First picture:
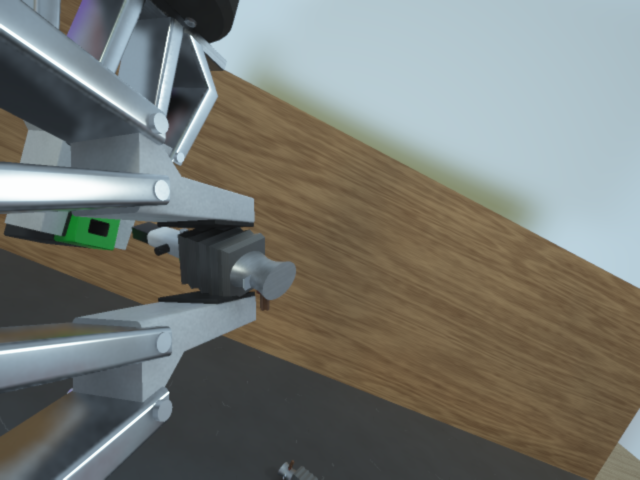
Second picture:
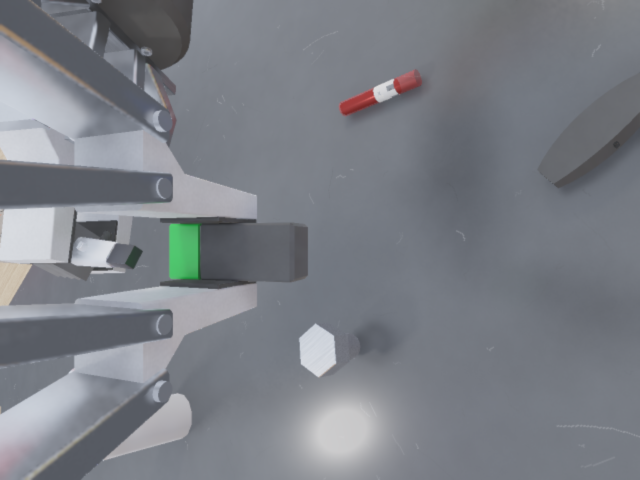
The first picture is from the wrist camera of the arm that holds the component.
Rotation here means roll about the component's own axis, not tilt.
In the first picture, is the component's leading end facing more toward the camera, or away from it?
Away
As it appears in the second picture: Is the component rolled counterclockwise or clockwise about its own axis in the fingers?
Clockwise
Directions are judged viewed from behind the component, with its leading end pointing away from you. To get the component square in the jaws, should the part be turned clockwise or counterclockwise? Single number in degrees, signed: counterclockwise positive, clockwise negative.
-18
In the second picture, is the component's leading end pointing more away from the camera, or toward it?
Toward
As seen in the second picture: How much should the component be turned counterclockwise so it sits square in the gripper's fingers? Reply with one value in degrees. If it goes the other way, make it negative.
+18
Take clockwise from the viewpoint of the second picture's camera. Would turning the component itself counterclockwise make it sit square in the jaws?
Yes
